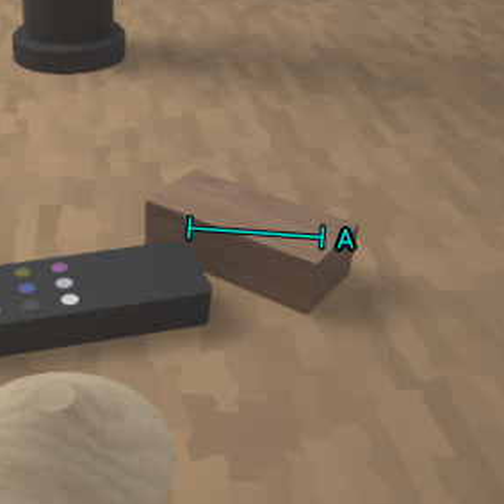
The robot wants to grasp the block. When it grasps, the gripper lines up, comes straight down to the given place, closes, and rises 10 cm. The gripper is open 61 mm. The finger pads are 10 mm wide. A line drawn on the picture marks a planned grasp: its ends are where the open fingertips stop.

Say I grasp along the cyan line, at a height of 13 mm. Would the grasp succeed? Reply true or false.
false
